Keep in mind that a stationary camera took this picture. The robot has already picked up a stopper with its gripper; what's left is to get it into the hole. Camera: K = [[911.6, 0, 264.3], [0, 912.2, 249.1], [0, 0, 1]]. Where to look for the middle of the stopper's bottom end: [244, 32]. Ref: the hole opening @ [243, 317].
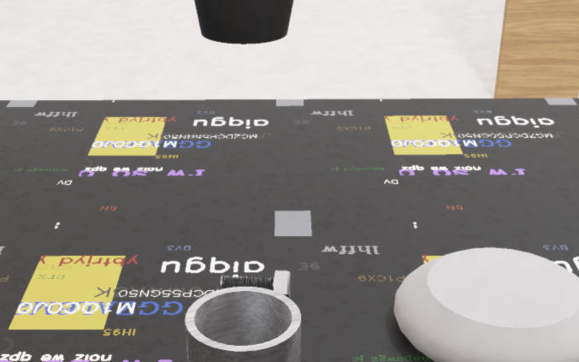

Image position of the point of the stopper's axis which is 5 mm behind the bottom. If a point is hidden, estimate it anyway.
[244, 15]
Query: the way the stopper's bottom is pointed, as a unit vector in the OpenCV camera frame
[0.00, 0.88, 0.47]
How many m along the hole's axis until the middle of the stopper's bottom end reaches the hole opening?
0.088 m
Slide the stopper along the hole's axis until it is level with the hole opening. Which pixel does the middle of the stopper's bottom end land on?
[249, 292]
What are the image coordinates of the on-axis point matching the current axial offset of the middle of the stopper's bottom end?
[236, 48]
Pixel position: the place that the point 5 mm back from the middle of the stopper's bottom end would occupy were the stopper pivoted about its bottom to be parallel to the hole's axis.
[243, 15]
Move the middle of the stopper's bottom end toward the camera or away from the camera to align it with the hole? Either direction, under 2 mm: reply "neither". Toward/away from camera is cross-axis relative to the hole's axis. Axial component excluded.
Toward
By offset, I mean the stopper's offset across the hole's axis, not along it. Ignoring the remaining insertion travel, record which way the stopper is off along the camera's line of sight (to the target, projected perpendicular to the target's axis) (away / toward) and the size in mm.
Away, 15 mm
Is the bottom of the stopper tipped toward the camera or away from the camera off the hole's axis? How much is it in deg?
Toward, 2°
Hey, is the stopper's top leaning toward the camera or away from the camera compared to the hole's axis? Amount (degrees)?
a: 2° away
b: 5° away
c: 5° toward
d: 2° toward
a
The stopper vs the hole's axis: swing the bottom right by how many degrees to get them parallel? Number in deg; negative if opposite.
1
